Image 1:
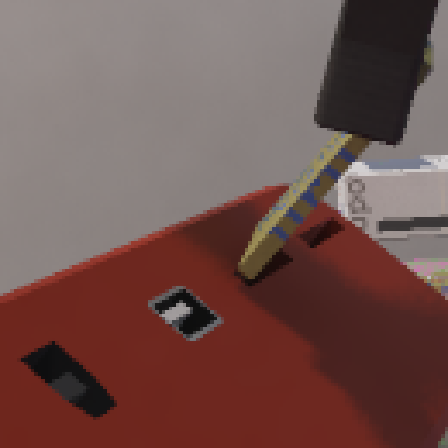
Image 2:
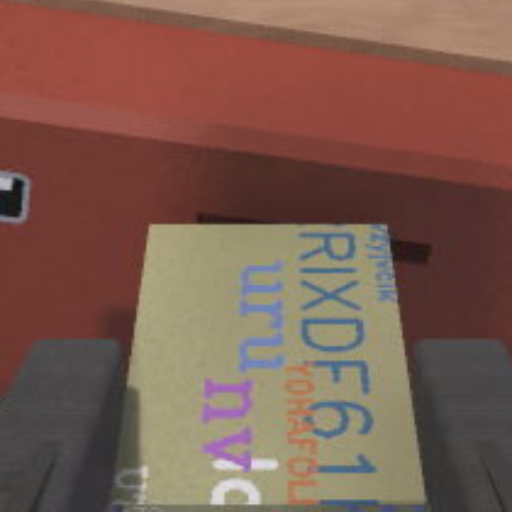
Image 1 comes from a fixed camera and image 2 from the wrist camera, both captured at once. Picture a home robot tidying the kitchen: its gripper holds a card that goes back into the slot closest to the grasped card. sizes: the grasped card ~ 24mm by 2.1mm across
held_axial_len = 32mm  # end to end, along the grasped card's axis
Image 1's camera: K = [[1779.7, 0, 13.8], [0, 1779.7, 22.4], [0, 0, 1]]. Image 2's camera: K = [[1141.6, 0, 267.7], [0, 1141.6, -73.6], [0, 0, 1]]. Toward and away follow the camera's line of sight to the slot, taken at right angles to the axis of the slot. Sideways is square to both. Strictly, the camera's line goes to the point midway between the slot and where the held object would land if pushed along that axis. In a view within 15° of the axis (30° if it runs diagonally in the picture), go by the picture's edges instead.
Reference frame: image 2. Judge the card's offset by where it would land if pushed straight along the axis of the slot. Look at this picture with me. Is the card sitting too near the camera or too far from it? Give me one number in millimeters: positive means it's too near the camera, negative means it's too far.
+2.5 mm
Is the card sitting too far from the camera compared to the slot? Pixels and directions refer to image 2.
No
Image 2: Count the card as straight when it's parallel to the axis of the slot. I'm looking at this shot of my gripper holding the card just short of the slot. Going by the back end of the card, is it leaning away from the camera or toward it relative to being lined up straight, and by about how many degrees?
Away from the camera, 3°
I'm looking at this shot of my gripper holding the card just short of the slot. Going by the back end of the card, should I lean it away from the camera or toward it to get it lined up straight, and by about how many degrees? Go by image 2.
Toward the camera, 3°
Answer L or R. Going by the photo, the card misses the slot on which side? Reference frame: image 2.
L
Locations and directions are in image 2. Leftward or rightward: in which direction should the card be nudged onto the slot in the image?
Rightward
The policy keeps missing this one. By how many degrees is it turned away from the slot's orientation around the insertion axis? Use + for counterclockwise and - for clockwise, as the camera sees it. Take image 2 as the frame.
9°
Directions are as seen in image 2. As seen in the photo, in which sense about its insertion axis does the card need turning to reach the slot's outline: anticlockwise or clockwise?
clockwise
